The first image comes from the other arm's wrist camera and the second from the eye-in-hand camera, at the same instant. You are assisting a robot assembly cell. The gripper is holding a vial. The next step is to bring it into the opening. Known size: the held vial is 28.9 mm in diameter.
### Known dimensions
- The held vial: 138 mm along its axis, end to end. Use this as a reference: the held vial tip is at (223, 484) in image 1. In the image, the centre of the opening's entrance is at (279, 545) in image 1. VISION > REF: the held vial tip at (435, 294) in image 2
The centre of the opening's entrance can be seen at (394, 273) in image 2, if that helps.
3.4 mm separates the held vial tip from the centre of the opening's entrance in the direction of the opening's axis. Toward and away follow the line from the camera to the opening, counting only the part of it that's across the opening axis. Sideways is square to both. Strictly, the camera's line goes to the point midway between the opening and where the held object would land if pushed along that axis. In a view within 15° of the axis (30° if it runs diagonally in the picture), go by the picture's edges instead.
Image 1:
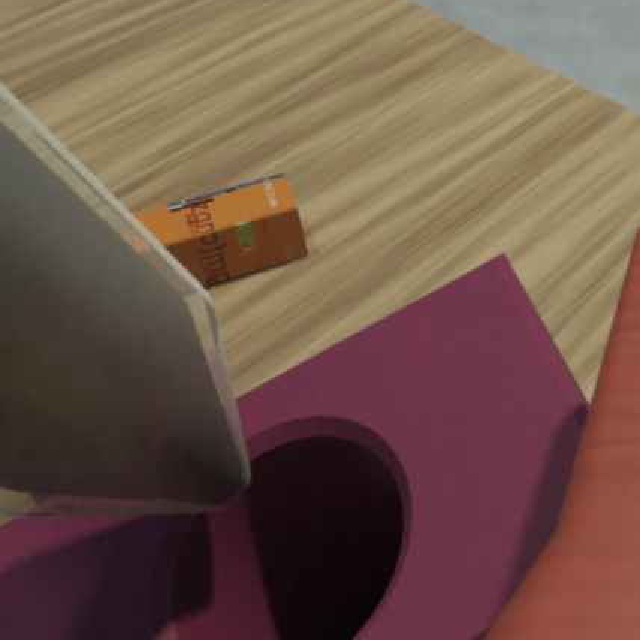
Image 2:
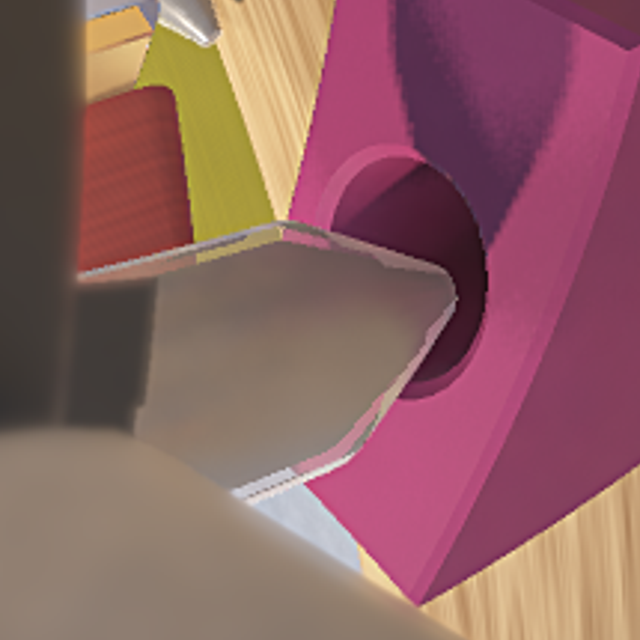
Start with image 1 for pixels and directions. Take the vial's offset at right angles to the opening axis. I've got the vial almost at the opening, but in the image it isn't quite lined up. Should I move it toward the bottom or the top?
bottom
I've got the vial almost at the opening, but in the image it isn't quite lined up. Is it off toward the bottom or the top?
top
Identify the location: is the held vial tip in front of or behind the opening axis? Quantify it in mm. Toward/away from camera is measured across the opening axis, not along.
behind, 10.1 mm
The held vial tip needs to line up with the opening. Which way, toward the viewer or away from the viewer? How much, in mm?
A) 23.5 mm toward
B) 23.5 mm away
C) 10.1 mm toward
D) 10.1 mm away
C
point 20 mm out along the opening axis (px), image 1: (184, 476)
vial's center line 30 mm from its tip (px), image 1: (63, 362)
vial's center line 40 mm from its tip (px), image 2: (205, 379)
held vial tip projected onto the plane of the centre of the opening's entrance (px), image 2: (451, 287)
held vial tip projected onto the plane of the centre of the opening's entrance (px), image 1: (238, 495)
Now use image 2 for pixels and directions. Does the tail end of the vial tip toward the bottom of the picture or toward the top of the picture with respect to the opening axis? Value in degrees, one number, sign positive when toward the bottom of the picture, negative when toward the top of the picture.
0
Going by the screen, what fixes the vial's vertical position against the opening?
Bring it higher
